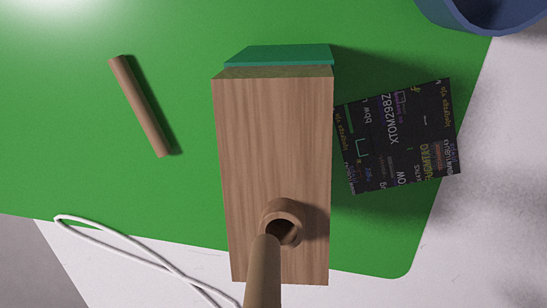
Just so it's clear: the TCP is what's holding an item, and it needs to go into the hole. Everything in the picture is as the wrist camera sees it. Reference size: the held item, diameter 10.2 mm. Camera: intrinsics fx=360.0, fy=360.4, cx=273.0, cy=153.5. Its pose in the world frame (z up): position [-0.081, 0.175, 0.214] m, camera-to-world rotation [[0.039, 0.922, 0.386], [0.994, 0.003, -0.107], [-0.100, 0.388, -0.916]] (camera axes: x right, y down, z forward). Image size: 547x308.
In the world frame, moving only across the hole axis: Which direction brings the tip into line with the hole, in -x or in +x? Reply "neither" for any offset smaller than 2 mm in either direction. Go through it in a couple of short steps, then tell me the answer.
Move right ≈ 4.6 mm, along [0.17, 0.99, 0.00]
Move away from the camera ≈ 0.0 mm, along [0.99, -0.17, 0.00]
x: 4.6 × 0.17 + 0.0 × 0.99 = 0.8 mm
So: neither
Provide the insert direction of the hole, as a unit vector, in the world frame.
[0.00, 0.00, -1.00]
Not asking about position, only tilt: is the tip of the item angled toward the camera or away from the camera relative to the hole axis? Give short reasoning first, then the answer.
If it were straight, the item would be seen about 38° from end-on
It's seen about 29° from end-on
Its back end leans 38 - 29 = 9° toward the camera, so its tip points away from the camera
So: away
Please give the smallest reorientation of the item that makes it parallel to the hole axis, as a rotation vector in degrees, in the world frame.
[5, 8, 0]
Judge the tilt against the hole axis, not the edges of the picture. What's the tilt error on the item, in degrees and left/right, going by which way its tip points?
4° left
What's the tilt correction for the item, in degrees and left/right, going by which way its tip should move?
4° right
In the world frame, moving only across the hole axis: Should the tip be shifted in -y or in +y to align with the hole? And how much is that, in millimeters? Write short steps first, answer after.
Move right ≈ 4.6 mm, along [0.17, 0.99, 0.00]
Move away from the camera ≈ 0.0 mm, along [0.99, -0.17, 0.00]
y: 4.6 × 0.99 + 0.0 × -0.17 = 4.6 mm
So: +y, 4.6 mm
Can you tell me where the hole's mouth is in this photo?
(281, 232)
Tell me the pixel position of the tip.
(266, 246)
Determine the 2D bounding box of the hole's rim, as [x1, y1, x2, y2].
[265, 218, 297, 245]
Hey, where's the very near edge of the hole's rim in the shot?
(283, 218)
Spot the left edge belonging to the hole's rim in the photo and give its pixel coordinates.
(265, 229)
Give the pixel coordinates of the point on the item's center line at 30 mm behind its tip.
(262, 302)
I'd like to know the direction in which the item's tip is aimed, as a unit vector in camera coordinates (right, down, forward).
[0.01, -0.25, 0.97]
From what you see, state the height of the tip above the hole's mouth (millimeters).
10.0 mm
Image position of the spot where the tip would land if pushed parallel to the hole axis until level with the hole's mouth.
(269, 230)
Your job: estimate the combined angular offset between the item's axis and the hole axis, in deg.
10°
